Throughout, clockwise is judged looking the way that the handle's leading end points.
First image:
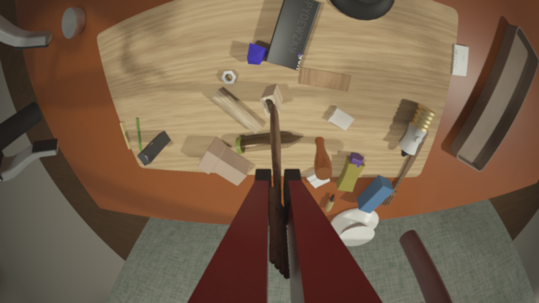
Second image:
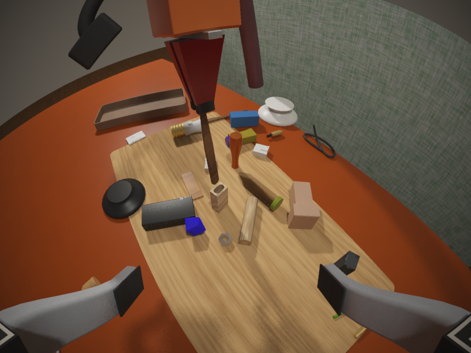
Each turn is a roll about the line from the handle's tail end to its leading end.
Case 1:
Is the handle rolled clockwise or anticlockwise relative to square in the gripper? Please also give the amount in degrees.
20° anticlockwise

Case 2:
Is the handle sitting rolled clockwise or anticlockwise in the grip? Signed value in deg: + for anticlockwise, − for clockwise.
20
